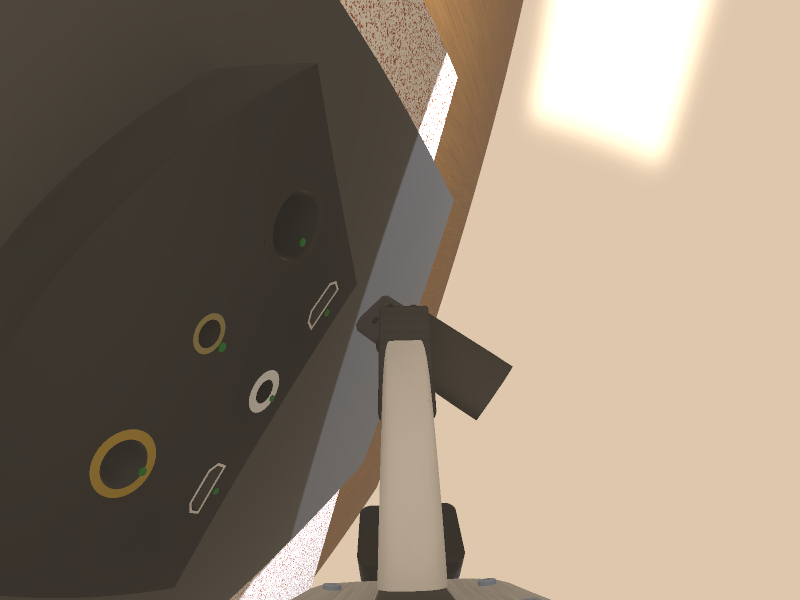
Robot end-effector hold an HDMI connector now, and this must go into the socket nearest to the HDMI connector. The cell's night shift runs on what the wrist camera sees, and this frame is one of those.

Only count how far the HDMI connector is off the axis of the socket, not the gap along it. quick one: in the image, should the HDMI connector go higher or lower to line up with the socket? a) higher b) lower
b

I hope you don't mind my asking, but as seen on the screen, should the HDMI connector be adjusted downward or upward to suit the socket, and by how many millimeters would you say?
Downward, 3.2 mm

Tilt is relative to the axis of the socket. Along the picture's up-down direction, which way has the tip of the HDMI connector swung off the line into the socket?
Upward

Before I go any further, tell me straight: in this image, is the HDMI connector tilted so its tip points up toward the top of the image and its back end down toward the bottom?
Yes

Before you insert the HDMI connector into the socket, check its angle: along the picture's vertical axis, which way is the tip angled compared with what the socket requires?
Up

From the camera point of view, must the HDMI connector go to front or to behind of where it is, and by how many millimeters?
To front, 6.9 mm

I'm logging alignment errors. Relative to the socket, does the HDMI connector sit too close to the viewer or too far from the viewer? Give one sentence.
It sits too far from the viewer.

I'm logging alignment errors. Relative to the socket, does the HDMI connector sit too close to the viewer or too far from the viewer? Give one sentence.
It sits too far from the viewer.

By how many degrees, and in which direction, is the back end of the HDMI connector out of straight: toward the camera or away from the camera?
7°, toward the camera
